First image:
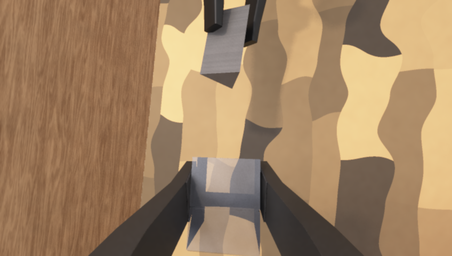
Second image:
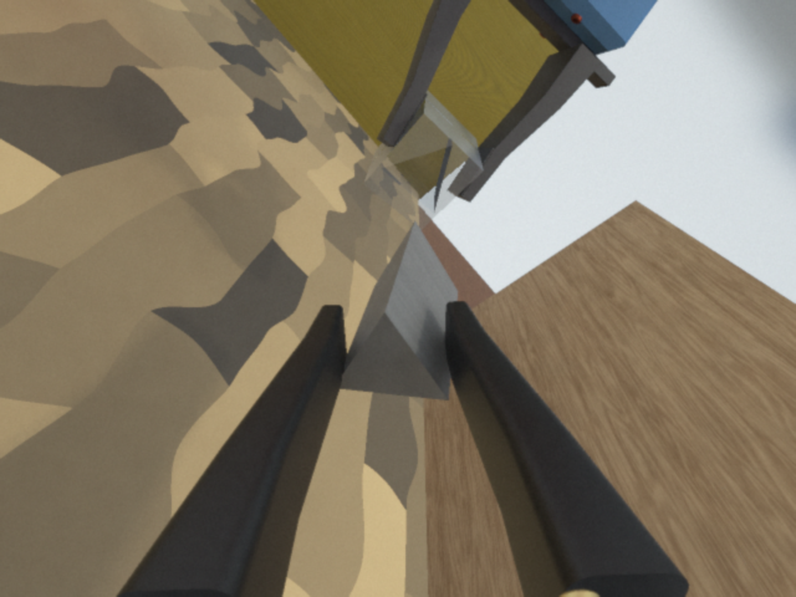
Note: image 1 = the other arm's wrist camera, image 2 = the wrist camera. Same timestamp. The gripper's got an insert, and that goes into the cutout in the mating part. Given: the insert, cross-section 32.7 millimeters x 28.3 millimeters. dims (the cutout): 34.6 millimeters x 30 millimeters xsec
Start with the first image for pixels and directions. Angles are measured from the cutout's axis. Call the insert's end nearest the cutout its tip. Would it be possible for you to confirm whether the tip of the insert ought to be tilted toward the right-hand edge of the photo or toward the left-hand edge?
It ought to be tilted toward the right-hand edge.
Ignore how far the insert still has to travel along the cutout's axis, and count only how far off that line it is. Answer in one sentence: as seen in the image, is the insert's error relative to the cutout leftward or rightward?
Its error is leftward.
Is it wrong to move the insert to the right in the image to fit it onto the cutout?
No
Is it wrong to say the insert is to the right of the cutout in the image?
Yes
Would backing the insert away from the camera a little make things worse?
Yes
